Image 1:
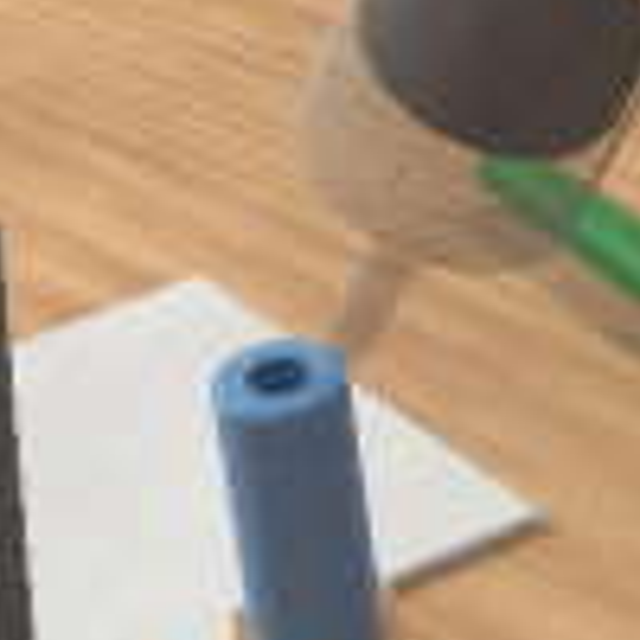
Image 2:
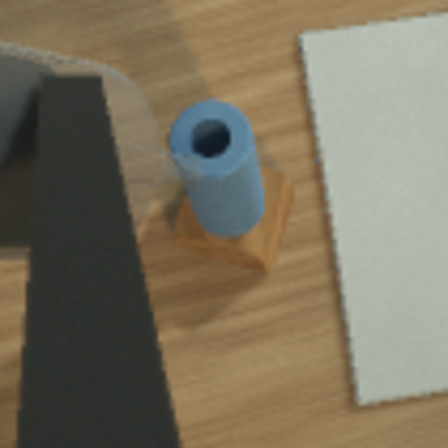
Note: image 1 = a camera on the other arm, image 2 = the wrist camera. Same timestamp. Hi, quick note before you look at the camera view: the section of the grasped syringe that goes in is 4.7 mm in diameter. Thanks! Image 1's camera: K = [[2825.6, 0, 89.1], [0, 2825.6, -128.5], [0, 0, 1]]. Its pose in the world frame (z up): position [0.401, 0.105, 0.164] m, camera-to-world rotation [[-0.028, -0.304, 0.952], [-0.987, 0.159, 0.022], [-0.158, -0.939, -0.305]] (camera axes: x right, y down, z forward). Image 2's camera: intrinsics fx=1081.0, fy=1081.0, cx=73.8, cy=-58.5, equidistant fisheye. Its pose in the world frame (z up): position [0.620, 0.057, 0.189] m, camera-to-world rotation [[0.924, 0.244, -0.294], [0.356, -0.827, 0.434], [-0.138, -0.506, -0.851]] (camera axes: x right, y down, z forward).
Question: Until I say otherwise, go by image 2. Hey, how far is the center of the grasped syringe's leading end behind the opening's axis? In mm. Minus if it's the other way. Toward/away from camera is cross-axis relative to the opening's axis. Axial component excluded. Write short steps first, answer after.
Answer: Image 2: leading end at (191, 171), opening at (210, 138)
Image 1: leading end at (345, 346), opening at (278, 376)
Let g be the gap along the axis, d the offset away from image 2's camera, and s the offset to the right in image 2
s ≈ -3.6 mm
In image 2 it looks -3.3 mm out along the axis: 0.38 g + 0.92 d + 0.03 s = -3.3
In image 1 it looks 1.5 mm out along the axis: 0.83 g - 0.33 d + 0.44 s = 1.5
Solving: g = 2.0 mm, d = -4.3 mm
Answer: -4.3
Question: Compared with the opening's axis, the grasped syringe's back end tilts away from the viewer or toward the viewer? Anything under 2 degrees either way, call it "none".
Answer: toward
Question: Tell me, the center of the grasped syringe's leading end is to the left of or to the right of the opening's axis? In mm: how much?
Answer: left, 3.6 mm
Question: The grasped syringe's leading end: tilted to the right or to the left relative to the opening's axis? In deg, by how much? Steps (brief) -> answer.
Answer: Leading end at (191, 171)
30 mm back along its center line: (36, 156)
If it were straight, that would be at (154, 71)
The difference has a component of 140.2 px to the left
At about 9.66 px/mm, that's 140.2 / 9.66 = 14.5 mm
Its back end leans asin(14.5 / 30) = 29° that way, so its leading end points to the right
Answer: right, 29 degrees
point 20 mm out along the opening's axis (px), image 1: (244, 156)
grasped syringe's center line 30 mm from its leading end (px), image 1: (471, 92)
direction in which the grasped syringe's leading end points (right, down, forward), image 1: [-0.24, 0.72, 0.65]
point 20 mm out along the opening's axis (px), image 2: (190, 73)
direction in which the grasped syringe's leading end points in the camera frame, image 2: [0.62, 0.22, 0.75]
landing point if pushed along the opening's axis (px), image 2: (192, 176)
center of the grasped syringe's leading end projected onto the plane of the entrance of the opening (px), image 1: (348, 368)
